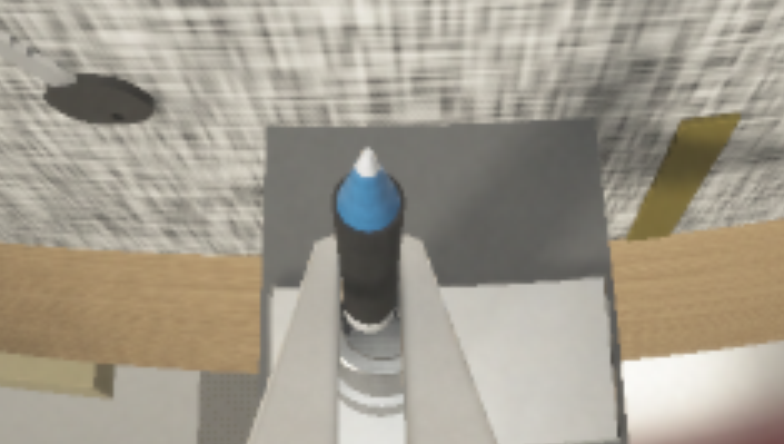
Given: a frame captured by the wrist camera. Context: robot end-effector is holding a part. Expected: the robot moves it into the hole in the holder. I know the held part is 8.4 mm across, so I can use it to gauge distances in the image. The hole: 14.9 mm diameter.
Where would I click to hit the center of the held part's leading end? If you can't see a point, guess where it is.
[369, 310]
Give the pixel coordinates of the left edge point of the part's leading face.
[351, 310]
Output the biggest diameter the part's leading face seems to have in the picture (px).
37 px
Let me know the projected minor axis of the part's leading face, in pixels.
34 px
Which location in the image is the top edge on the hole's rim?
[382, 279]
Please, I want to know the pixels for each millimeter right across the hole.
5.6
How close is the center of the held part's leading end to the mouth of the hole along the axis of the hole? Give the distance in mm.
Hard to tell when looking along the axis: probably 0 to 13 mm. A side view would settle it.
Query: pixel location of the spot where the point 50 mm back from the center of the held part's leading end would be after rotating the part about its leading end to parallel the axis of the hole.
[368, 241]
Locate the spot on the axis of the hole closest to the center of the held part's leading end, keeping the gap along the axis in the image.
[383, 310]
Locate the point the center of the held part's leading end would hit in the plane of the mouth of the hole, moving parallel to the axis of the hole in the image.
[369, 317]
